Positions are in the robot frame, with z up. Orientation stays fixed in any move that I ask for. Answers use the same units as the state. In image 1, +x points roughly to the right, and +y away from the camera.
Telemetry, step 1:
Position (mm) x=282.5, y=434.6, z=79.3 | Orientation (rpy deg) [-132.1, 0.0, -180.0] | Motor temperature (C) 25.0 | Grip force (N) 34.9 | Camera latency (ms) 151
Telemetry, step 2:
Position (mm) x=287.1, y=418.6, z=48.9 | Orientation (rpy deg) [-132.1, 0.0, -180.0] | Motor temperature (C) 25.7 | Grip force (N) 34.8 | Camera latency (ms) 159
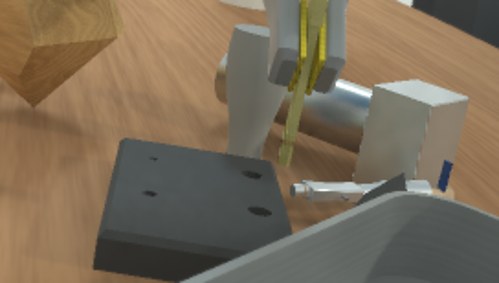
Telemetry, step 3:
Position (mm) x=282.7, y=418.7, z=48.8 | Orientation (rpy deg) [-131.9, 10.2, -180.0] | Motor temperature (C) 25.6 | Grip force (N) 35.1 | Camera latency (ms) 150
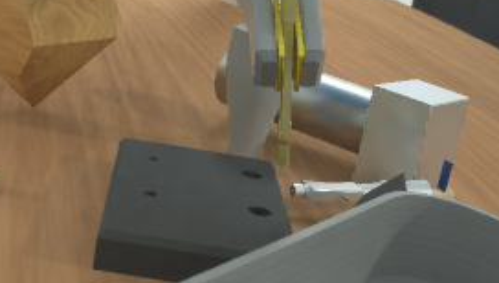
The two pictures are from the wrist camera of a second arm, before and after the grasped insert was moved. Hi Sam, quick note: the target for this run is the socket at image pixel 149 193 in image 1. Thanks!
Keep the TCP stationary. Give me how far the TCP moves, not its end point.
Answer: x=0.0, y=0.0, z=0.0
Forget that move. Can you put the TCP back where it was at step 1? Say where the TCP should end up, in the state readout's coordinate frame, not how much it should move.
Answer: x=282.5, y=434.6, z=79.3
